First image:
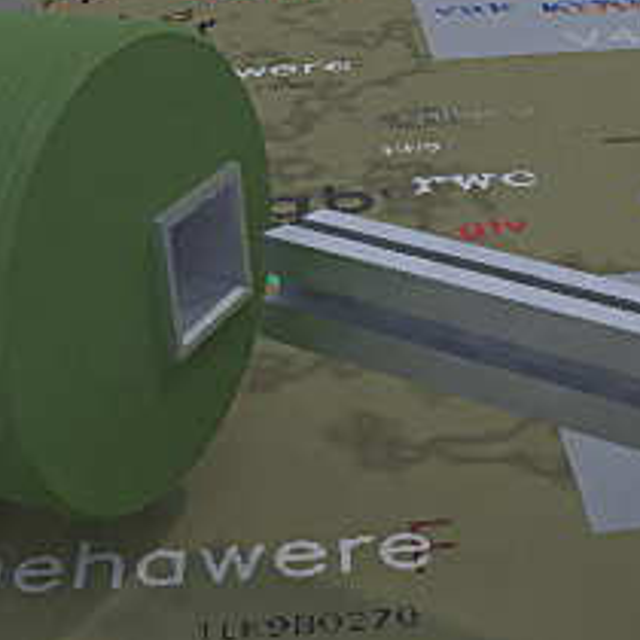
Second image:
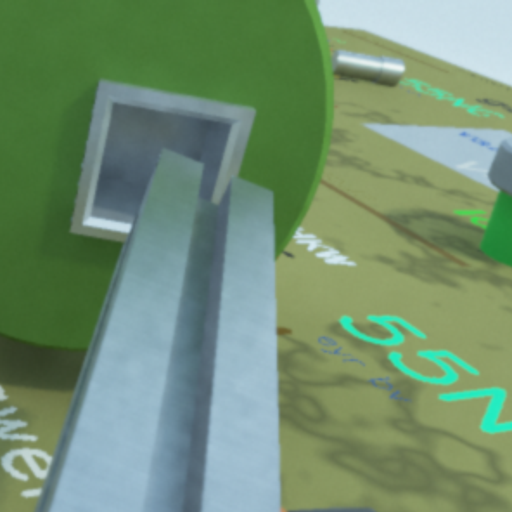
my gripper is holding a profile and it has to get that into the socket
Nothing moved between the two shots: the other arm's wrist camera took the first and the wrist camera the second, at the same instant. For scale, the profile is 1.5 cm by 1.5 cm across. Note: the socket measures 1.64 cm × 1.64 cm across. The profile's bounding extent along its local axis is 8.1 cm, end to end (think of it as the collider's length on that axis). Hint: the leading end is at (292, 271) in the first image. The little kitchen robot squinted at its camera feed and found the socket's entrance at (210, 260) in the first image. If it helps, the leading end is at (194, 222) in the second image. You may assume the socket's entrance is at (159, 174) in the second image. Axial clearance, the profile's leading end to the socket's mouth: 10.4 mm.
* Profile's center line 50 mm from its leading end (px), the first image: (620, 361)
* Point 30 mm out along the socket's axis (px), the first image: (406, 293)
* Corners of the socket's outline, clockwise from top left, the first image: (173, 232), (233, 185), (243, 286), (186, 338)
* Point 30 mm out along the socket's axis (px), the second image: (172, 258)
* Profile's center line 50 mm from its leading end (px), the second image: (159, 423)
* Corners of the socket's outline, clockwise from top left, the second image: (113, 103), (233, 126), (201, 239), (90, 219)
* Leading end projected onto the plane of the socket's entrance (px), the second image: (188, 195)
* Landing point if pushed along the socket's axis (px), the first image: (228, 260)

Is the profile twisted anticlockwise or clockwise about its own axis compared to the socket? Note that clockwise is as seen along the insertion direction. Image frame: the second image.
Clockwise

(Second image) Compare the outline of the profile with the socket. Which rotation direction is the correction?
Counterclockwise

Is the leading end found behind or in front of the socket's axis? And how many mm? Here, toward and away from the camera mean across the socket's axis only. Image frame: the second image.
Behind, 4.0 mm

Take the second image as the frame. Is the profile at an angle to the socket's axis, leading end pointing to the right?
Yes

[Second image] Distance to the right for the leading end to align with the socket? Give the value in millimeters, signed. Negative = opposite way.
-3.4

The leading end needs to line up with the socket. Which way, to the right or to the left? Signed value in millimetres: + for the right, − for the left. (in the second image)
-3.4
